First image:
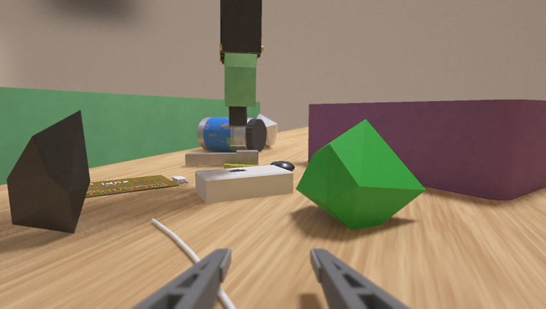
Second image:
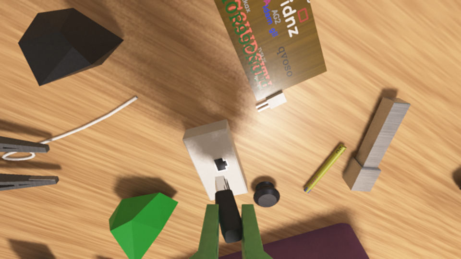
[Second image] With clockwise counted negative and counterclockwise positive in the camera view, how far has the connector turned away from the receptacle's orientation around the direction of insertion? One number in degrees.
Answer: -16°
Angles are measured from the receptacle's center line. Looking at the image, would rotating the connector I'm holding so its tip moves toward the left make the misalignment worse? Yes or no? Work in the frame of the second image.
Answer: Yes
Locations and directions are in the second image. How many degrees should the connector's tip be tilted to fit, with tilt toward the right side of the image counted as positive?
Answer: 13°
